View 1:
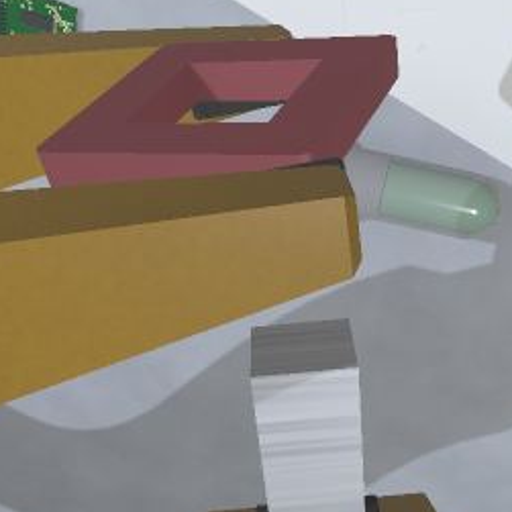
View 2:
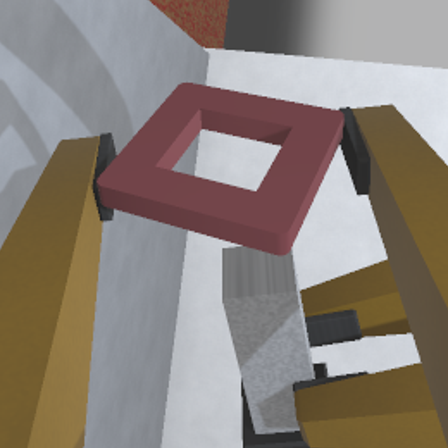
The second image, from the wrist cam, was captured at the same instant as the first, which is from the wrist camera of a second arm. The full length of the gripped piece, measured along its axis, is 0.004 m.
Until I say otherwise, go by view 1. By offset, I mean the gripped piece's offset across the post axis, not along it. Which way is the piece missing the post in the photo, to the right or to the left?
It's missing it to the left.
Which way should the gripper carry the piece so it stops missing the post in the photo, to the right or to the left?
It should carry it to the right.
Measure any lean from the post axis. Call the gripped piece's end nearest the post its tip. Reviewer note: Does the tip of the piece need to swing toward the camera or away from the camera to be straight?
The tip needs to swing 7° toward the camera.
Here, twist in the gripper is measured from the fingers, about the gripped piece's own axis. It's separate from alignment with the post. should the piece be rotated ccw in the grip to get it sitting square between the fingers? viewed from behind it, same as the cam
yes
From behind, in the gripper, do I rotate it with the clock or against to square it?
against
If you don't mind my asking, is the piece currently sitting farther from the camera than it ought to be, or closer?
farther
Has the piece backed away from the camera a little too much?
Yes
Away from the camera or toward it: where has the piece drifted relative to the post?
Away from it
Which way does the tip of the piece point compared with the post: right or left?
Right
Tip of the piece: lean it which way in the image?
Left
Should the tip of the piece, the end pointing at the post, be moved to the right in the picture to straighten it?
No
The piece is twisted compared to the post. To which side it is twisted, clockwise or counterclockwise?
Clockwise
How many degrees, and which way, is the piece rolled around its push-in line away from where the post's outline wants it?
23° clockwise.
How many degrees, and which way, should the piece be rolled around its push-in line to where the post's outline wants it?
23° counterclockwise.
